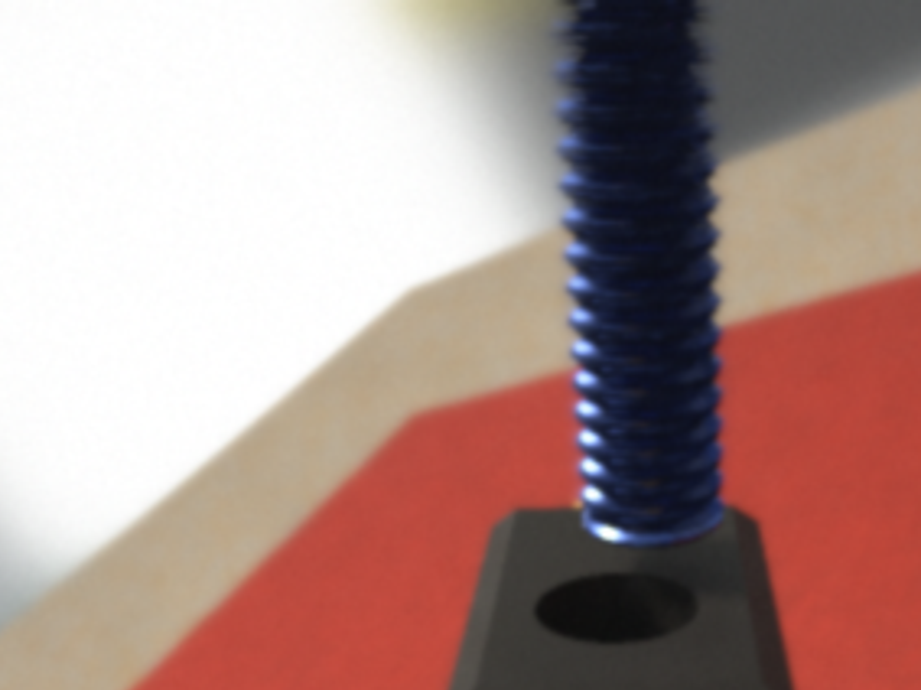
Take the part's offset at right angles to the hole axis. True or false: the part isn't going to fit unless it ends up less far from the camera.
True

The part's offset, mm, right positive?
2.6 mm

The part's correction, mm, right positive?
-2.6 mm

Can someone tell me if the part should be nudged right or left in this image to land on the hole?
It should be nudged left.
